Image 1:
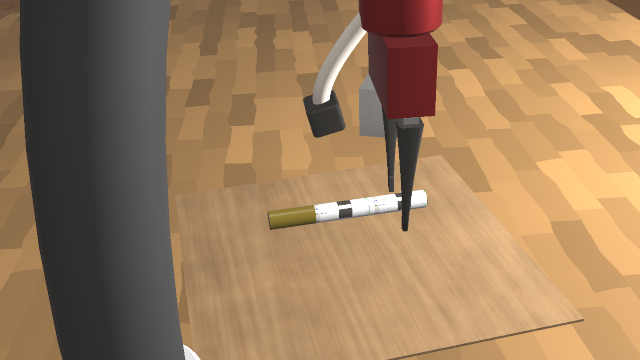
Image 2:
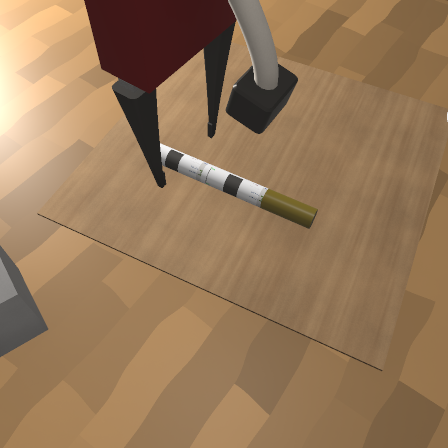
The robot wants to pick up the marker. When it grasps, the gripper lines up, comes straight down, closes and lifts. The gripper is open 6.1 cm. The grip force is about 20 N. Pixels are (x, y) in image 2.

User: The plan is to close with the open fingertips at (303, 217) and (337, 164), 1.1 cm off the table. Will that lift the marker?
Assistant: No
